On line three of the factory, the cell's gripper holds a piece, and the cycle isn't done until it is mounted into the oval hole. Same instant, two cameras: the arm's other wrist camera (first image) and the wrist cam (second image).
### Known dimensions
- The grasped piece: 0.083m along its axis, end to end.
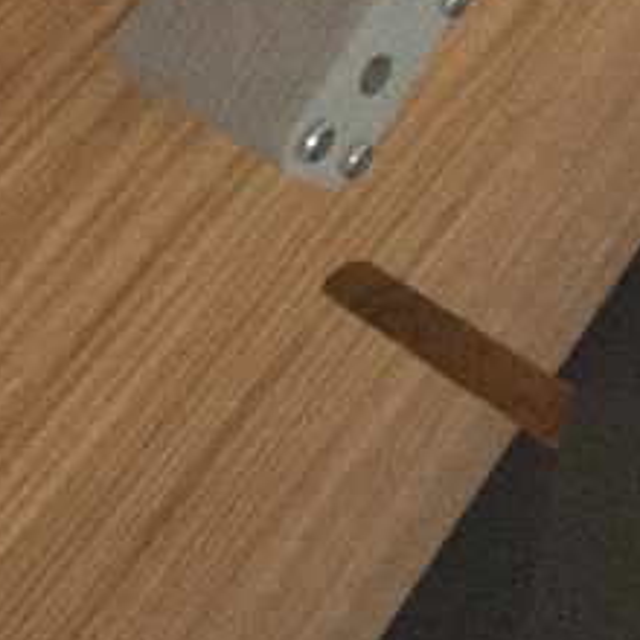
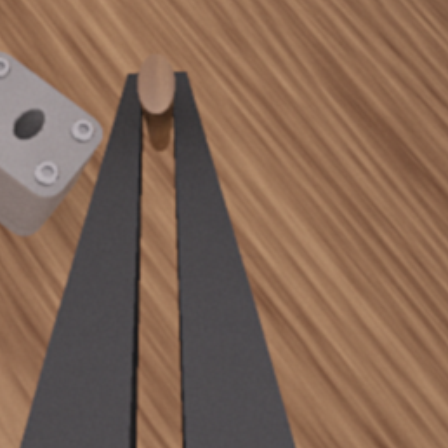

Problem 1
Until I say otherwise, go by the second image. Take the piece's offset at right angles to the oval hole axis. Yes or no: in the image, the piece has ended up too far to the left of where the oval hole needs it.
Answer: No
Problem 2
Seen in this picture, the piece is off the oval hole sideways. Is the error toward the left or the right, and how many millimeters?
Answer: Toward the right, 30.5 mm
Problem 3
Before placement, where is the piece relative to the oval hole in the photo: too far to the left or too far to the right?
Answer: It's too far to the right.
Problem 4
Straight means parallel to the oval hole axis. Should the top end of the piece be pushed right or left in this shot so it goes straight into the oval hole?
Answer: Right.
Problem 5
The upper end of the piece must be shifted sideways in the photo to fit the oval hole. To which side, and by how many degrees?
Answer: Right, 7.3°
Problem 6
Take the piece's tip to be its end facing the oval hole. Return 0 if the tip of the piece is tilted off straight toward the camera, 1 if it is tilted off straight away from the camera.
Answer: 1
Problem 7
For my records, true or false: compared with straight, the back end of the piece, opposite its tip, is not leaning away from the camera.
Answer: True
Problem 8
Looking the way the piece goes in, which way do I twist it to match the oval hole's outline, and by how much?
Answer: Clockwise, 36.7°
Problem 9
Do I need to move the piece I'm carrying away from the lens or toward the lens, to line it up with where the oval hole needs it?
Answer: I need to move it toward the lens.
